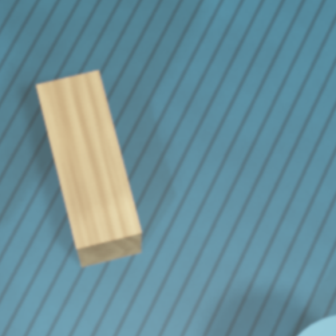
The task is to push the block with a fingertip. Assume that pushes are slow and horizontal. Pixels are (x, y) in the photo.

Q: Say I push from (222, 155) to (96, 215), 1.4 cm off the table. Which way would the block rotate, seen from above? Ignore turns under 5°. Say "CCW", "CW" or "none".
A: CW
